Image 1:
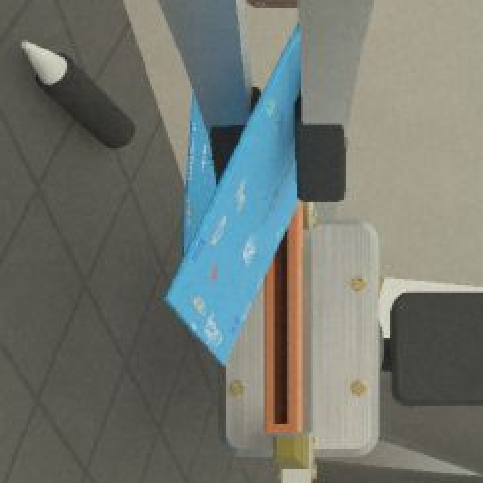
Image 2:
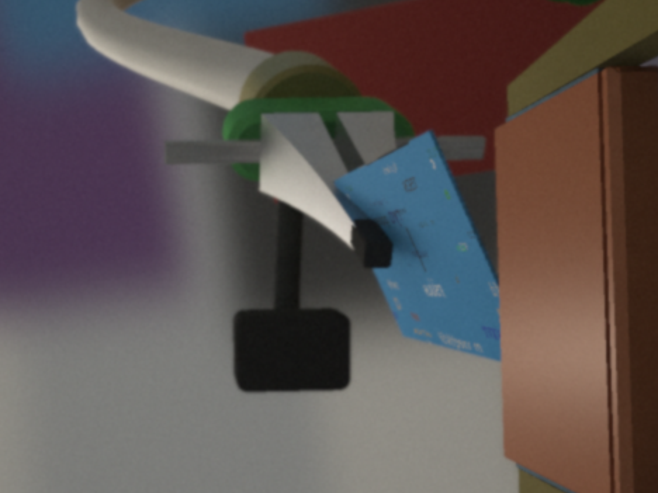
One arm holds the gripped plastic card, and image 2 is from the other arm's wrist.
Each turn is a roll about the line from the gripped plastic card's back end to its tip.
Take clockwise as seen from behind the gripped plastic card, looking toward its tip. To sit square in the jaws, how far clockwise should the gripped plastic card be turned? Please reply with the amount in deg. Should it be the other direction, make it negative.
-24

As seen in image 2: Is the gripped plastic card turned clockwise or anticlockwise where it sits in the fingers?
anticlockwise

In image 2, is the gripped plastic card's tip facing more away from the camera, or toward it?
toward
